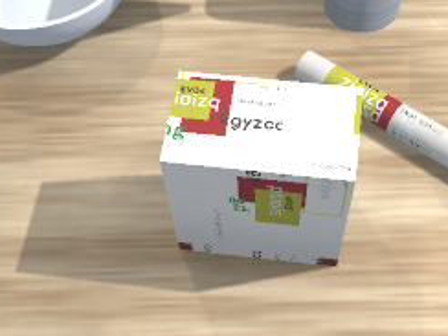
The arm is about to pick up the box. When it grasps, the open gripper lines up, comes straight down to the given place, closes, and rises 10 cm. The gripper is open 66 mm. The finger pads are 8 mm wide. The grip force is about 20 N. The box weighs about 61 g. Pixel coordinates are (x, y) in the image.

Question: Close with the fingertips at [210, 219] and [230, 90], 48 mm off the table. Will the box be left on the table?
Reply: No
